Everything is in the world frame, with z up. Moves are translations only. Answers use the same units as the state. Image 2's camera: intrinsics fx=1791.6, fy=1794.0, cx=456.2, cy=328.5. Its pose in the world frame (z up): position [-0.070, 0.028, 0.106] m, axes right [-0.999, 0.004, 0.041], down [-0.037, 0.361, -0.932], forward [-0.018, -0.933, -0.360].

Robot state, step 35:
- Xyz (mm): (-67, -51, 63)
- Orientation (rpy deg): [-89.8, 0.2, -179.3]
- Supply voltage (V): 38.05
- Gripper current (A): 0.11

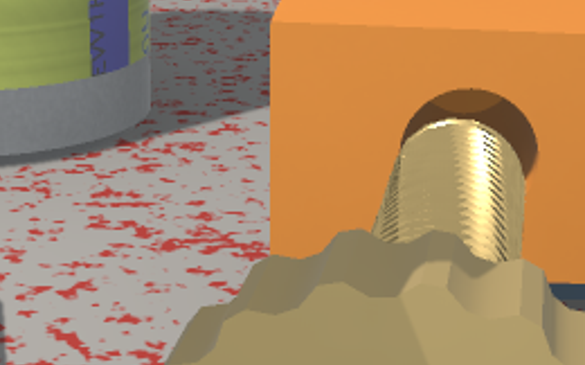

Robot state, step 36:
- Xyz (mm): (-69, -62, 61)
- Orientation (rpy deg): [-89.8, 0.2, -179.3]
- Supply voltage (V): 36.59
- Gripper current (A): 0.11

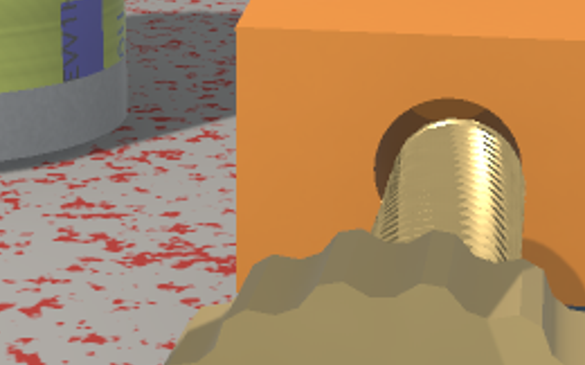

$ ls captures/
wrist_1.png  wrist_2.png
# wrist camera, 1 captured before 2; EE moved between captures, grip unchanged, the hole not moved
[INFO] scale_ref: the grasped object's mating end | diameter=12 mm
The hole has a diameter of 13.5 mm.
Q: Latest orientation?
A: [-89.8, 0.2, -179.3]

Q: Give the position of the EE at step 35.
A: (-67, -51, 63)

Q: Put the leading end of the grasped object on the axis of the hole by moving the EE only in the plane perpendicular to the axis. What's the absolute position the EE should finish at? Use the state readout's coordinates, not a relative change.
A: (-68, -62, 61)
